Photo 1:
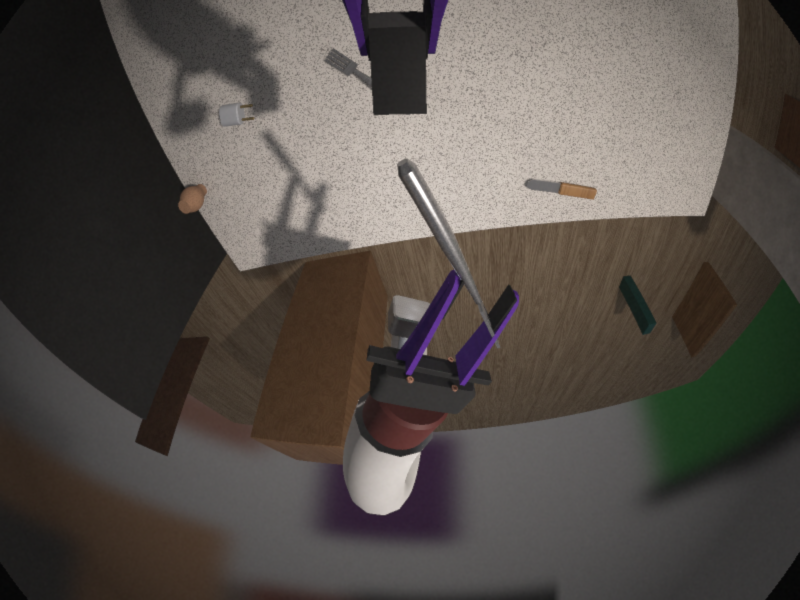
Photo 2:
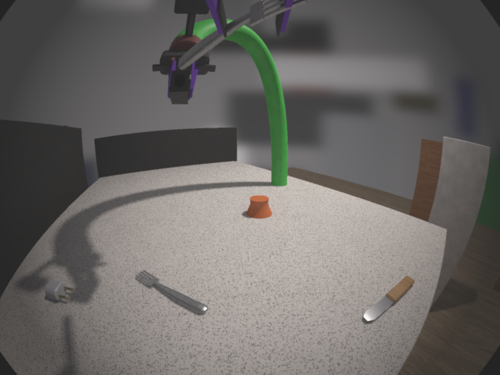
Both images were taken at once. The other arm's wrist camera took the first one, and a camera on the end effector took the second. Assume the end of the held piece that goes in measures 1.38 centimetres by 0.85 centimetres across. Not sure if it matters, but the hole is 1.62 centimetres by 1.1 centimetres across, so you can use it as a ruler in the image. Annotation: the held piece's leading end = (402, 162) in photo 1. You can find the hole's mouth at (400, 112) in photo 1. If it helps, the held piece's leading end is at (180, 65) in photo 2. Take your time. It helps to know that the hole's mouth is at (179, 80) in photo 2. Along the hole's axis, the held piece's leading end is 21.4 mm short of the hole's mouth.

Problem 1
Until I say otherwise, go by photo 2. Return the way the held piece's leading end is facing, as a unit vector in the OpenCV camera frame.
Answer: [-0.73, -0.10, 0.68]

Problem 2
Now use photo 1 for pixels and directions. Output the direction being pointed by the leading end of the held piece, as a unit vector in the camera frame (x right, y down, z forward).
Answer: [-0.50, -0.66, -0.57]

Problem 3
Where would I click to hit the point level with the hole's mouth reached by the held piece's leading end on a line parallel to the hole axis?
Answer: (400, 113)

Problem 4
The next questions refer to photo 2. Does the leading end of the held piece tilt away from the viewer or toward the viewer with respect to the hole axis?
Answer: Away

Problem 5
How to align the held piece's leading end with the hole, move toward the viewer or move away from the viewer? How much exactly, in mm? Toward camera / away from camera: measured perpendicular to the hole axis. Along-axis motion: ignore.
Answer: Toward, 7.2 mm

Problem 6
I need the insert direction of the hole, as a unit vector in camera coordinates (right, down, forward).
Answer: [-0.32, -0.11, 0.94]

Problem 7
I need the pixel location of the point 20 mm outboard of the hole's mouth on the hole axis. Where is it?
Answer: (179, 72)

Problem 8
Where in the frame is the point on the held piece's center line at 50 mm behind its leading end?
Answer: (211, 40)

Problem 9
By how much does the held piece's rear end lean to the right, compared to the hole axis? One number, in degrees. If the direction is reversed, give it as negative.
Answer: 28

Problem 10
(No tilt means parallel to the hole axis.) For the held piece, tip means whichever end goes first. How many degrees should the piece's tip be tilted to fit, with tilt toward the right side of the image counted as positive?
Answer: 28°

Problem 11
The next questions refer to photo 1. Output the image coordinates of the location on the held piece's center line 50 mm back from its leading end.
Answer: (451, 248)

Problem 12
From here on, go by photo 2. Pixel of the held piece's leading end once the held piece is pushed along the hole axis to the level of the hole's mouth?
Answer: (180, 74)

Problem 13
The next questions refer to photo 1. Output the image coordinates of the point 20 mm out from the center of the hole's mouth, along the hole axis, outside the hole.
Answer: (401, 155)

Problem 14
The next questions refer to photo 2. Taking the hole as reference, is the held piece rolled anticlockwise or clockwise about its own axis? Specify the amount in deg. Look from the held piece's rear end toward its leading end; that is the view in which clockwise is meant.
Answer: 0 degrees

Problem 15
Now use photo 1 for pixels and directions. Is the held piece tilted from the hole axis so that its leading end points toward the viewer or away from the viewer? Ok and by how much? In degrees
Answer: Toward, 2 degrees

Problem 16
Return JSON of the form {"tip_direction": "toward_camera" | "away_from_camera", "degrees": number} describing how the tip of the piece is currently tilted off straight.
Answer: {"tip_direction": "toward_camera", "degrees": 2}
